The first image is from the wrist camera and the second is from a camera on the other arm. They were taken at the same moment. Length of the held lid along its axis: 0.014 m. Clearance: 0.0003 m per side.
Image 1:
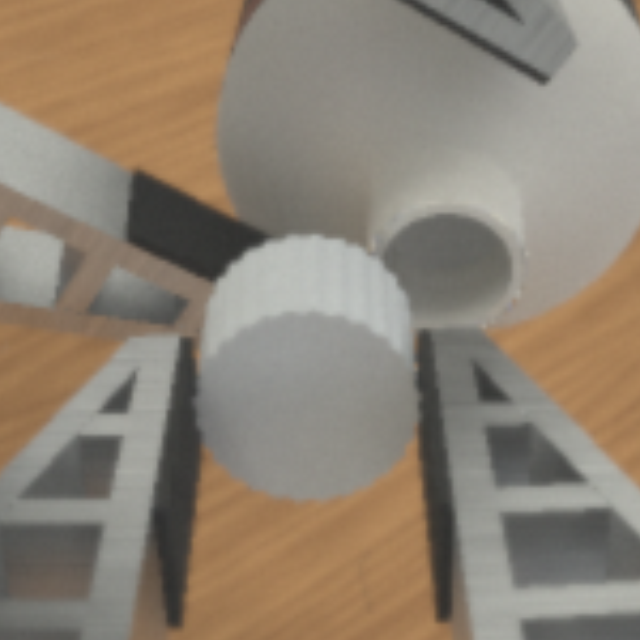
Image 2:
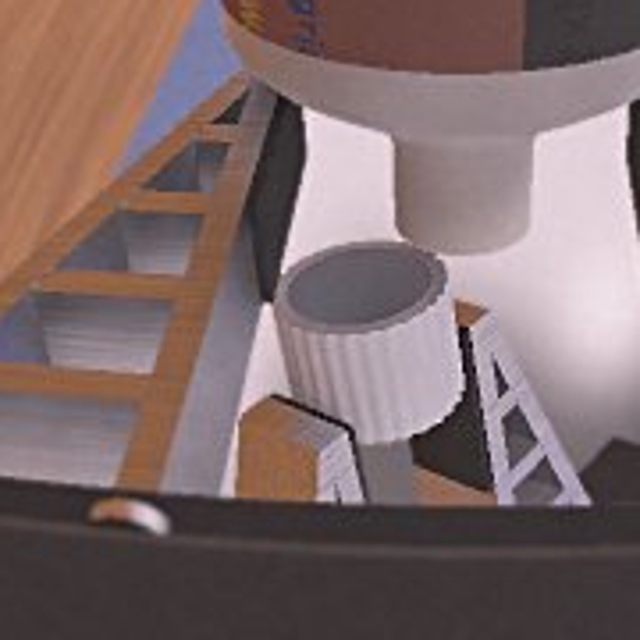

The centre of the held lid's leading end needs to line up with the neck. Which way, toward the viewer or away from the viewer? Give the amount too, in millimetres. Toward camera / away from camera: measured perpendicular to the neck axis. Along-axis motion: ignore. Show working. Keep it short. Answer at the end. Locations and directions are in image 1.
Image 1: leading end at (308, 327), neck at (446, 270)
Image 2: leading end at (358, 284), neck at (462, 222)
Let g be the gap along the axis, d the offset away from image 1's camera, and s the offset to the right in image 1
s ≈ -12.7 mm
In image 1 it looks 4.9 mm out along the axis: 0.54 g + 0.84 d + 0.07 s = 4.9
In image 2 it looks 6.7 mm out along the axis: 0.87 g - 0.28 d - 0.41 s = 6.7
Solving: g = 3.3 mm, d = 4.8 mm
=> Toward, 4.8 mm

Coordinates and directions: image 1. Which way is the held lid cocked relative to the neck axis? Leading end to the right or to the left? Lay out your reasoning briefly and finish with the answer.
Leading end at (308, 327)
10 mm back along its center line: (307, 383)
If it were straight, that would be at (301, 392)
The difference has a component of 6.0 px to the right
At about 11.39 px/mm, that's 6.0 / 11.39 = 0.5 mm
Its back end leans asin(0.5 / 10) = 3° that way, so its leading end points to the left
=> Left

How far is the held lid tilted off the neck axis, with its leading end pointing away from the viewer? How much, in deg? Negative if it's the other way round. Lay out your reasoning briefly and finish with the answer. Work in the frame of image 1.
If it were straight, the held lid would be seen about 35° from end-on
It's seen about 29° from end-on
Its back end leans 35 - 29 = 6° toward the viewer, so its leading end points away from the viewer
=> +6
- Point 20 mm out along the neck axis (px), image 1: (450, 401)
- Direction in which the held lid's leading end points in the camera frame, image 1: [-0.04, -0.42, 0.91]
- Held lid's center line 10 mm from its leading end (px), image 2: (372, 360)
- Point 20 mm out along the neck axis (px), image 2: (463, 367)
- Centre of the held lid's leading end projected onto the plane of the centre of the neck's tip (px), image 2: (357, 259)
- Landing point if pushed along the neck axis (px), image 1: (310, 308)
